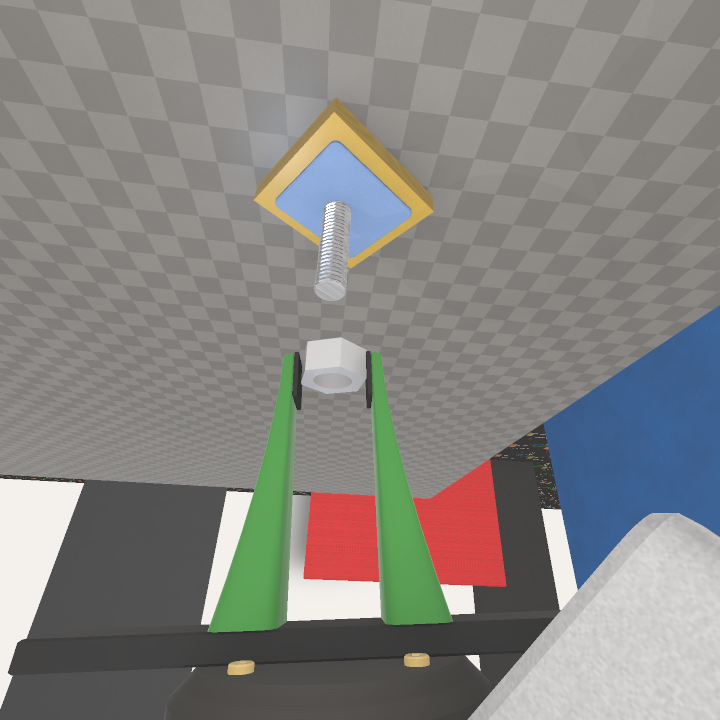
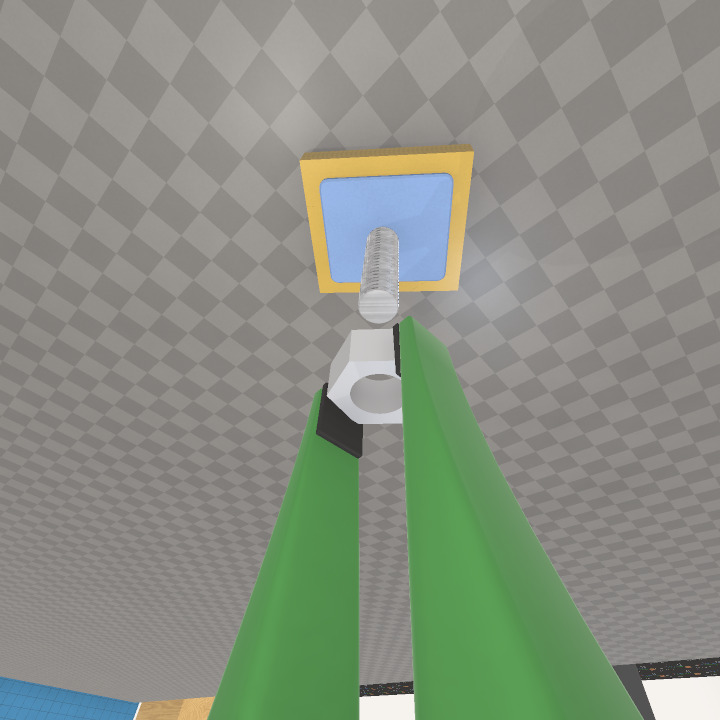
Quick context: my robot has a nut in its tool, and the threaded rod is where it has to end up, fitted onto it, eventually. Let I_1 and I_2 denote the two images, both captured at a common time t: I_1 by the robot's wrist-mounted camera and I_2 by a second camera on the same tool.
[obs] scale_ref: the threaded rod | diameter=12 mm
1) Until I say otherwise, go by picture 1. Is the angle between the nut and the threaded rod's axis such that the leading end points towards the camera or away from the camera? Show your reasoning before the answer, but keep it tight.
Leading end at (334, 353)
10 mm back along its center line: (332, 380)
If it were straight, that would be at (332, 380)
The difference has a component of 0.5 px away from the camera
At about 1.38 px/mm, that's 0.5 / 1.38 = 0.4 mm
Its tail end leans asin(0.4 / 10) = 2° that way, so its leading end points towards the camera
Final answer: Towards
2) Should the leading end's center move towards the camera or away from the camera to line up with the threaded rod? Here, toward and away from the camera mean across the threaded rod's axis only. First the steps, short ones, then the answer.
Picture 1: leading end at (334, 353), threaded rod at (330, 291)
Picture 2: leading end at (379, 361), threaded rod at (378, 307)
Let g be the gap along the axis, d the offset away from picture 1's camera, and s the offset to the right in picture 1
s ≈ 3.3 mm
In picture 1 it looks 19.7 mm out along the axis: 0.78 g + 0.63 d - 0.01 s = 19.7
In picture 2 it looks 1.1 mm across the axis (right is positive): 0.69 d + 0.72 s = 1.1
Solving: g = 26.8 mm, d = -1.8 mm
Final answer: Away
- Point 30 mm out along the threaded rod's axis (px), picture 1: (323, 363)
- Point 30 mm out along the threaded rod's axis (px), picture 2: (373, 382)
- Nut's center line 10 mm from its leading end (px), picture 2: (379, 394)
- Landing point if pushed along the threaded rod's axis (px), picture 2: (382, 297)
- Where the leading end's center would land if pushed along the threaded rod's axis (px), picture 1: (339, 289)
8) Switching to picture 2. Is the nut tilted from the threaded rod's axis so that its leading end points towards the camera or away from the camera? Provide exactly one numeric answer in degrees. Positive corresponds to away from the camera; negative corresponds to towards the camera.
-1
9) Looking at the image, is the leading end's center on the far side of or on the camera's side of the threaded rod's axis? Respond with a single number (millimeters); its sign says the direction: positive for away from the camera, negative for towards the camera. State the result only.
-3.6
